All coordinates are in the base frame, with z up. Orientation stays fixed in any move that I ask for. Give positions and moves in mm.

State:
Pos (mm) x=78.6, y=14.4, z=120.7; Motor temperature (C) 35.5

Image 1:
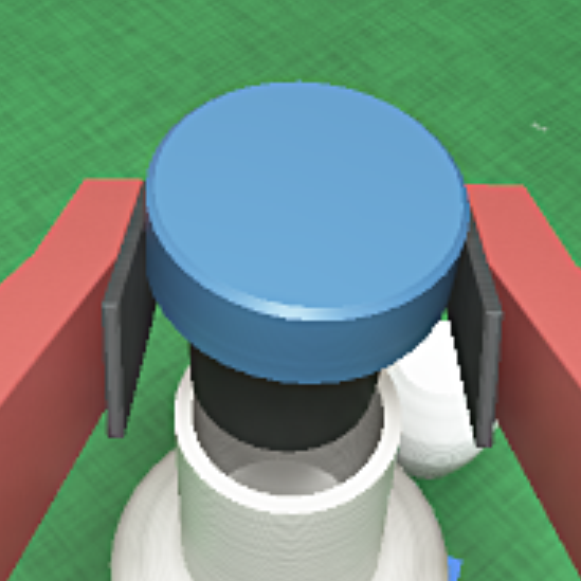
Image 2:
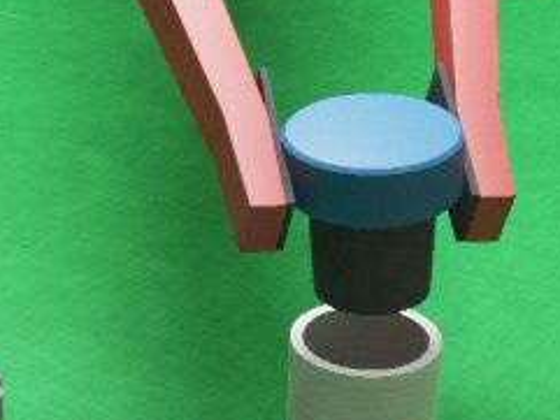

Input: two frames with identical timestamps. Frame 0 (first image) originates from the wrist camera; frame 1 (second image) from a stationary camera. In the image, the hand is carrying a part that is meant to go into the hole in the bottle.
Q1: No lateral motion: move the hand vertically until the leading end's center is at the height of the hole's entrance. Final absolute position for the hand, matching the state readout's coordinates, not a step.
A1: x=78.6, y=14.4, z=108.6
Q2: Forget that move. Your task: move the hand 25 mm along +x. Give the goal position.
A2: x=103.6, y=14.4, z=120.7
